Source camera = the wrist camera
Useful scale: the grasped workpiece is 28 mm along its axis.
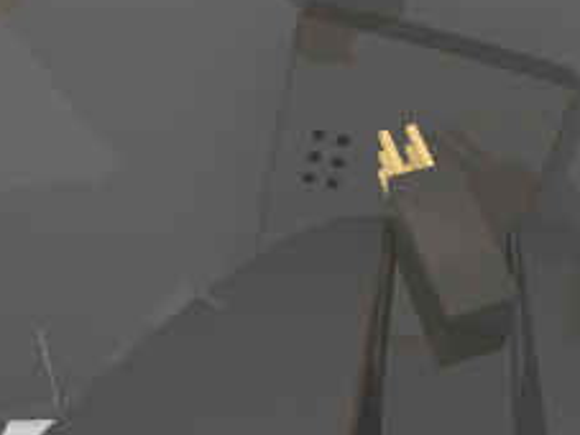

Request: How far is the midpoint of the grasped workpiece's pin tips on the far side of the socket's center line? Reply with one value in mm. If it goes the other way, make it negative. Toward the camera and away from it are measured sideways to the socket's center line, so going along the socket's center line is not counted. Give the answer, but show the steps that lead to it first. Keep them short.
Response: Tip at (396, 150), socket at (325, 160)
Gap along the axis ≈ 8.4 mm
Pushed straight in, it lands at (400, 121)
Its miss has a component of 54.0 px closer to the camera
Scale that way ≈ 6.49 px/mm
Offset = 54.0 / 6.49 = 8.3 mm
=> -8.3

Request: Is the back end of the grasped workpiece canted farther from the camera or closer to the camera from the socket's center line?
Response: Farther

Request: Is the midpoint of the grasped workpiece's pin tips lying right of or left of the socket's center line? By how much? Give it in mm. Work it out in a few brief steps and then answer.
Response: Tip at (396, 150), socket at (325, 160)
Gap along the axis ≈ 8.4 mm
Pushed straight in, it lands at (400, 121)
Its miss has a component of 63.7 px right
Scale that way ≈ 7.28 px/mm
Offset = 63.7 / 7.28 = 8.8 mm
=> 8.8 mm right

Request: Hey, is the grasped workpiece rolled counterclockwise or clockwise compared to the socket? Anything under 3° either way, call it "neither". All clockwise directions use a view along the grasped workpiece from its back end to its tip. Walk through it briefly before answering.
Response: Across its tip, its midline runs from (378, 154) to (413, 146)
Matched to the socket, that would run from (379, 150) to (412, 149)
So it's rolled about 15° counterclockwise
=> Counterclockwise

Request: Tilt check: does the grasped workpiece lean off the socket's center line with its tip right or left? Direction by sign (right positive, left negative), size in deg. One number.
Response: -26

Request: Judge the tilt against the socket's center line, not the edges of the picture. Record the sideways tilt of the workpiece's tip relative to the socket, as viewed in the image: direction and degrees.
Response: Left, 26°
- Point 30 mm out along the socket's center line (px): (287, 293)
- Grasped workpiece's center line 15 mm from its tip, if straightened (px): (387, 213)
